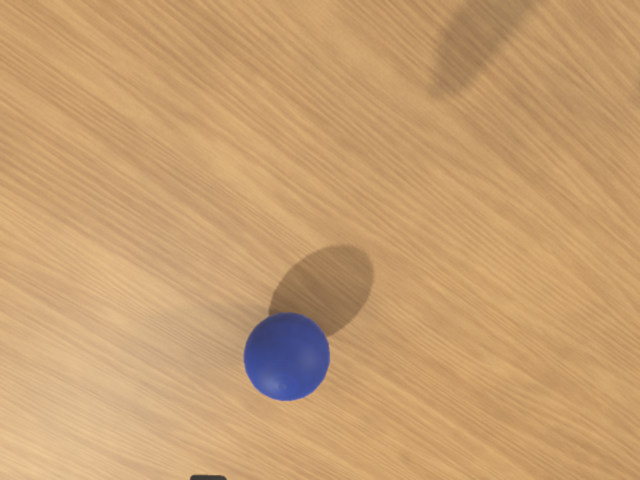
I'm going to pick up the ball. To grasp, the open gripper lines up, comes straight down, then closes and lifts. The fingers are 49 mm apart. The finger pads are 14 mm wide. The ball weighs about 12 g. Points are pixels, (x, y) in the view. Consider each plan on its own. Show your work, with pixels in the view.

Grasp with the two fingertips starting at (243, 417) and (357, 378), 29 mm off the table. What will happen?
Way in: clear.
The fingers overlap it by 4 mm from their tips.
They meet a corner or a slope.
That's too steep for friction to hold.
Answer: It slips out of the fingers as they lift.

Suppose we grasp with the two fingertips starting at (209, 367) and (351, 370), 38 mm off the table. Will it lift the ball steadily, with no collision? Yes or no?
Way in: clear.
Between the pads: nothing. They close 5 mm short of it.
Answer: No

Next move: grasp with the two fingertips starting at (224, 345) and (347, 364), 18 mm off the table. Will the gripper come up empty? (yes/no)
Way in: clear.
The fingers overlap it by 16 mm from their tips.
Width at the pads: 33 mm
Once gripped, the pads press on it about 10° from head-on.
Weight: about 12 g
Center of mass: (287, 355), 1 mm horizontally from the middle of where it's gripped
The pads can hold that.
Answer: no

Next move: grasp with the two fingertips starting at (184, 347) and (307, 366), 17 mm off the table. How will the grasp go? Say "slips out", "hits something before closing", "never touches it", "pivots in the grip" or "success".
Way in: a finger hits the ball at (309, 382).
Answer: hits something before closing

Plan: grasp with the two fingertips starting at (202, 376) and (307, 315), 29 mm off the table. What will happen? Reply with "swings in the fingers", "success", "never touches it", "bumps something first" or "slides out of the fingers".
Way in: clear.
The fingers overlap it by 1 mm from their tips.
They meet a corner or a slope.
That's too steep for friction to hold.
Answer: slides out of the fingers

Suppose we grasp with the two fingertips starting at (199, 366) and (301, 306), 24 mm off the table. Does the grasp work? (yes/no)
Way in: clear.
The fingers overlap it by 4 mm from their tips.
They meet a corner or a slope.
That's too steep for friction to hold.
Answer: no
